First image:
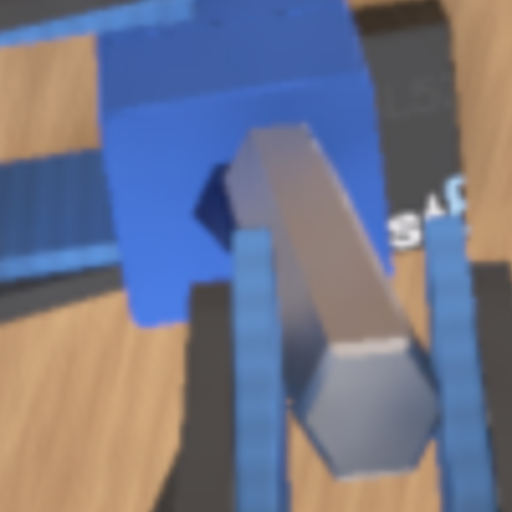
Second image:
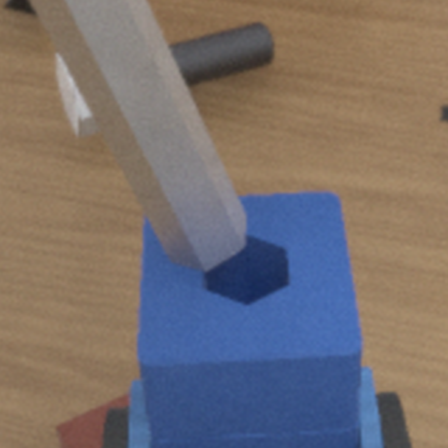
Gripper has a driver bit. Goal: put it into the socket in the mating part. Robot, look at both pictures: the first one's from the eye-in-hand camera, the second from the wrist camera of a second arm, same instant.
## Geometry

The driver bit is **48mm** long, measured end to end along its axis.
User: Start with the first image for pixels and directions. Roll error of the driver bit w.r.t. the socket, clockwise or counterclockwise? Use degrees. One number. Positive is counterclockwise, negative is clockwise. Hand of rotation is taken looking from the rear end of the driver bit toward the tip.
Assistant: -6
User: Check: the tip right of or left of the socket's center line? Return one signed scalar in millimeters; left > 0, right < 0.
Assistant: -2.6
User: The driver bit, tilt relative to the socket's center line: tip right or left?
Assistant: left
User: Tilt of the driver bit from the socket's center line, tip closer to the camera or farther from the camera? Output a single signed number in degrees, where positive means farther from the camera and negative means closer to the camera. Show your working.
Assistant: If it were straight, the driver bit would be seen about 33° from end-on
It's seen about 16° from end-on
Its rear end leans 33 - 16 = 17° closer to the camera, so its tip points farther from the camera
=> 17
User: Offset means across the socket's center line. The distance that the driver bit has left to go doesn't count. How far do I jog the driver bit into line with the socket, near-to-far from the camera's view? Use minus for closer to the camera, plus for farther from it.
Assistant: +3.1 mm
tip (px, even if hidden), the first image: (278, 171)
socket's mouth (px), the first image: (250, 204)
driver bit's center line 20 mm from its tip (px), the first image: (309, 250)
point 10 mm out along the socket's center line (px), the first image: (263, 280)
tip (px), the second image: (211, 243)
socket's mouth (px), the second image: (245, 268)
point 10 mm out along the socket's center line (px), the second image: (241, 189)
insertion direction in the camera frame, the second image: [0.04, 0.78, 0.62]
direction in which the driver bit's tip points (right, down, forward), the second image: [0.33, 0.75, 0.57]
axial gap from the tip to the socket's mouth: 1.1 mm
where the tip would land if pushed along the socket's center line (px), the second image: (211, 251)
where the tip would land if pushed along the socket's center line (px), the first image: (277, 164)
